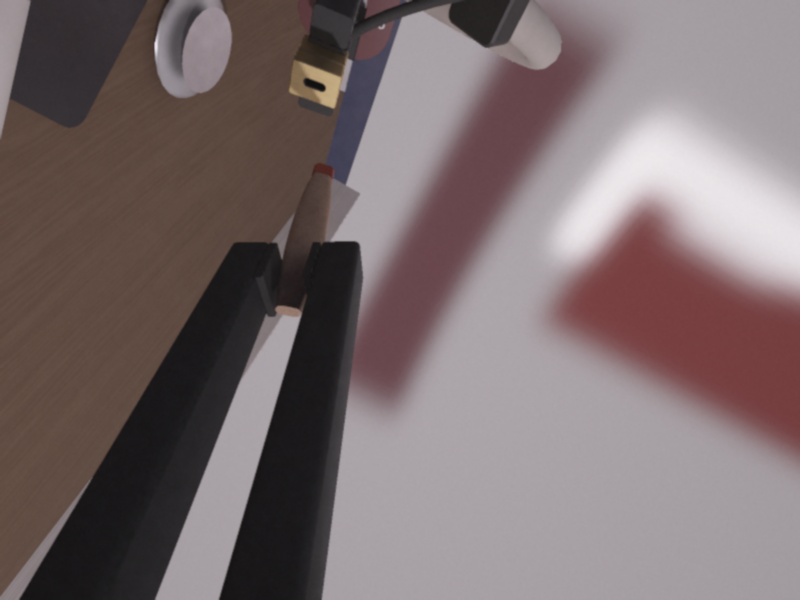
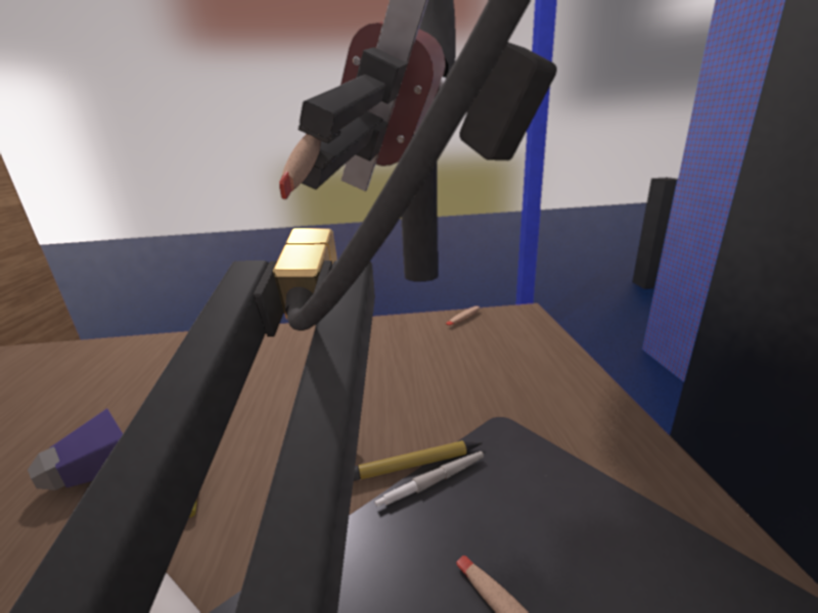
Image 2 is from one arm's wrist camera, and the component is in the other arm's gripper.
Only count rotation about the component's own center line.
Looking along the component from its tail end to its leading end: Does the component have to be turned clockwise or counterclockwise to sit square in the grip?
counterclockwise

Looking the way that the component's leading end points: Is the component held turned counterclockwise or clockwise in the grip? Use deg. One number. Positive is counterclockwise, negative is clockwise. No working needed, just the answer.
-19

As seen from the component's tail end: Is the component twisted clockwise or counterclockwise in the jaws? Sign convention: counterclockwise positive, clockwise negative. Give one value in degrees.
-19

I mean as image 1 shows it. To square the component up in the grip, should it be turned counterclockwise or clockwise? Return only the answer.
counterclockwise
